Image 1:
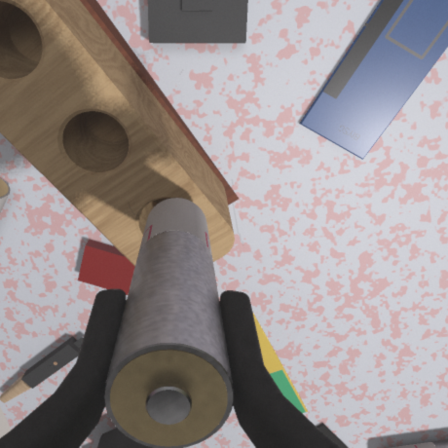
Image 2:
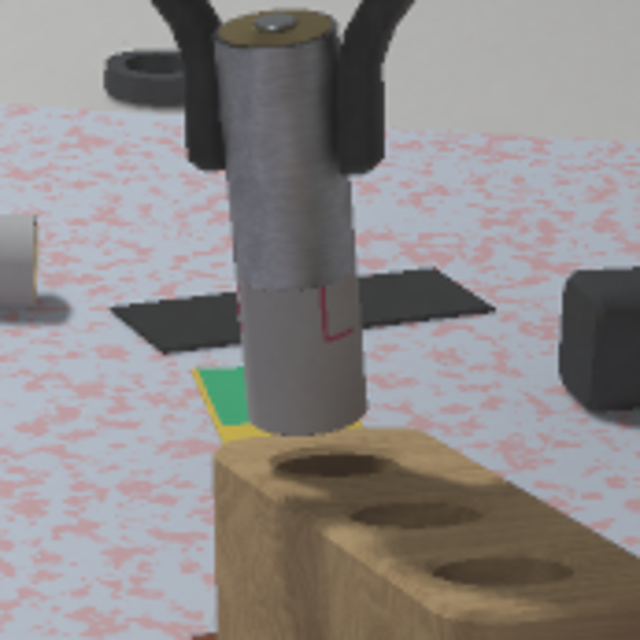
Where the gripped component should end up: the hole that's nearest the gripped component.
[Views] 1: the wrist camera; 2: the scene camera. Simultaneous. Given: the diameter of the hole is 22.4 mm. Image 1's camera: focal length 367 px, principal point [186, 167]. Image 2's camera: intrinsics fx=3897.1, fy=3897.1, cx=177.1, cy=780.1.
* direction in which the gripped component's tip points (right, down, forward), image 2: [0.09, 0.87, 0.48]
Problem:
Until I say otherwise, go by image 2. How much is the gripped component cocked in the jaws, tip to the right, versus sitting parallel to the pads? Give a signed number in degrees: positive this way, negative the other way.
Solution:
0
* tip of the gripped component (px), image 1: [176, 226]
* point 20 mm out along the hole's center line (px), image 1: [165, 260]
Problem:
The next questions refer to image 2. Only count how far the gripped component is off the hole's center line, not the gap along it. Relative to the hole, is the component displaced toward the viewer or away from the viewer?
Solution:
Toward the viewer
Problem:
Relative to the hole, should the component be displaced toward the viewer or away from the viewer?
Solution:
Away from the viewer
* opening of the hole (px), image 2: [338, 460]
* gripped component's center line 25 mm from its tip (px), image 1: [175, 261]
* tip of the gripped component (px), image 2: [308, 413]
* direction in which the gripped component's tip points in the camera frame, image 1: [-0.01, -0.24, 0.97]
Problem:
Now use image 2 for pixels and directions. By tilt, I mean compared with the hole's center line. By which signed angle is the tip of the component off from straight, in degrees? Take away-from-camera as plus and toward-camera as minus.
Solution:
+11°
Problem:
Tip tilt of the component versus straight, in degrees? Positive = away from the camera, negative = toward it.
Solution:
+11°
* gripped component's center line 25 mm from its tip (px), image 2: [296, 280]
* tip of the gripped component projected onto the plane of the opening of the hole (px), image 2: [308, 467]
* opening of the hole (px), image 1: [168, 225]
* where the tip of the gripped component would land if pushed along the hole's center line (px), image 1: [177, 211]
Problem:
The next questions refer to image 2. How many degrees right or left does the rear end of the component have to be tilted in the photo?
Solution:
4° right.
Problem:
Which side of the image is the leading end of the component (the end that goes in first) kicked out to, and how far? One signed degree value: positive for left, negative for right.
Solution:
-4°
